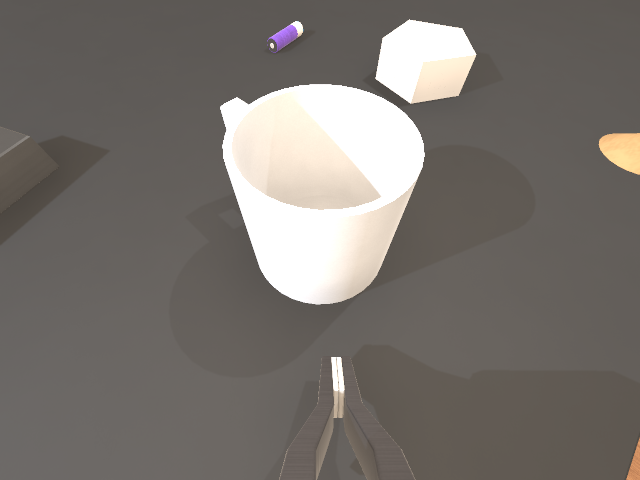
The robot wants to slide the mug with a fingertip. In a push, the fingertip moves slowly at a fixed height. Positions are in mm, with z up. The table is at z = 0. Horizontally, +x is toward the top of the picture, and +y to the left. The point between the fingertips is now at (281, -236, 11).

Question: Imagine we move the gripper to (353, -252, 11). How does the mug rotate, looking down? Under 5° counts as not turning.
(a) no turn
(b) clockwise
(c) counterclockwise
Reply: c

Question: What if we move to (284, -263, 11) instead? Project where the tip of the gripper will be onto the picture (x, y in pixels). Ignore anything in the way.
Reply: (393, 363)

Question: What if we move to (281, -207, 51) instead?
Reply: (260, 349)
